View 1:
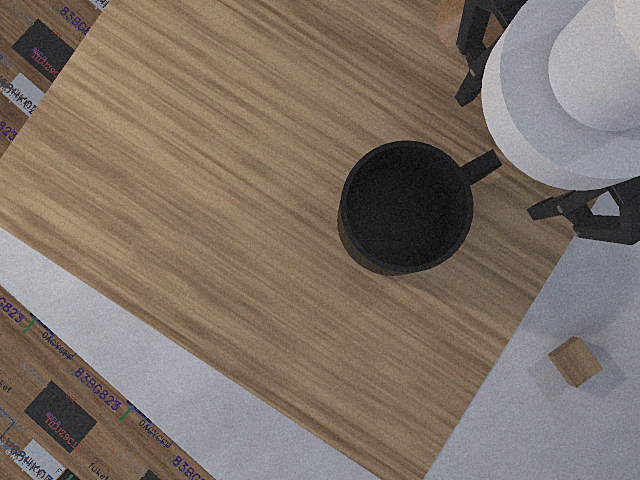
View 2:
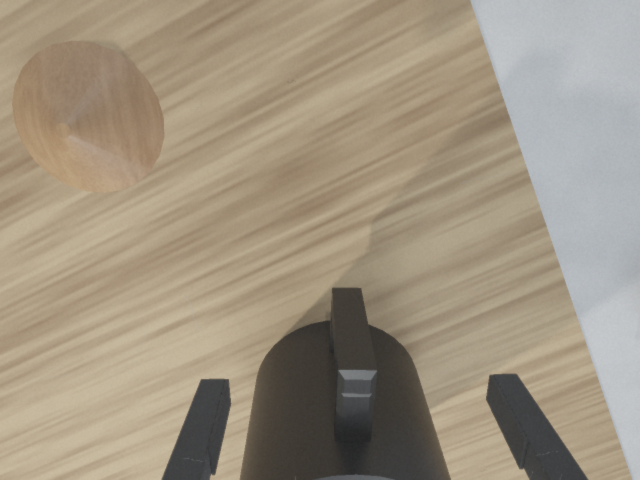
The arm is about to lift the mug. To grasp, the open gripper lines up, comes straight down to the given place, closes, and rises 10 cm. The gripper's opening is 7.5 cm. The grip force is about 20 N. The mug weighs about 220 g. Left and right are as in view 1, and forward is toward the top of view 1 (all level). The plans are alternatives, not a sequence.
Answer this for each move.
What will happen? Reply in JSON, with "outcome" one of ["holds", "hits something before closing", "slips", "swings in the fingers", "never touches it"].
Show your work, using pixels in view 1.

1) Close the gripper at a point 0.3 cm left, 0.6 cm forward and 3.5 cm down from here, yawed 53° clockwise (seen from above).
Open fingertips: [461, 208] and [500, 105]
Their height above the table: 4.6 cm
Way in: a finger hits the mug at [472, 199].
Answer: {"outcome": "hits something before closing"}

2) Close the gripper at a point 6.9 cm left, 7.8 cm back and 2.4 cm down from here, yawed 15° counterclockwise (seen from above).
Open fingertips: [344, 240] and [428, 321]
Their height above the table: 5.8 cm
Way in: a finger hits the mug at [347, 235].
Answer: {"outcome": "hits something before closing"}

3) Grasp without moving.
Open fingertips: [467, 103] and [532, 205]
Their height above the table: 8.2 cm
Way in: clear.
Between the pads: nothing. They close 0.6 cm short of it.
Answer: {"outcome": "never touches it"}

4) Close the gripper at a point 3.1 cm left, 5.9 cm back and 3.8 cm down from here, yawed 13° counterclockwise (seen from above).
Open fingertips: [400, 213] and [480, 293]
Their height above the table: 4.4 cm
Way in: clear.
The fingers overlap it by 4.4 cm from their tips.
Width at the pads: 0.3 cm
Once gripped, the pads press on it head-on.
Weight: about 220 g
Center of mass: [405, 211], 3.7 cm horizontally from the middle of where it's gripped
The pads can hold that.
Answer: {"outcome": "holds"}

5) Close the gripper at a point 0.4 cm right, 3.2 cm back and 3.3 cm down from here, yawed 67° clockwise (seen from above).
Open fingertips: [461, 257] and [525, 166]
Their height above the table: 4.9 cm
Way in: clear.
Between the pads: nothing. They close 0.5 cm to the side of it.
Answer: {"outcome": "never touches it"}
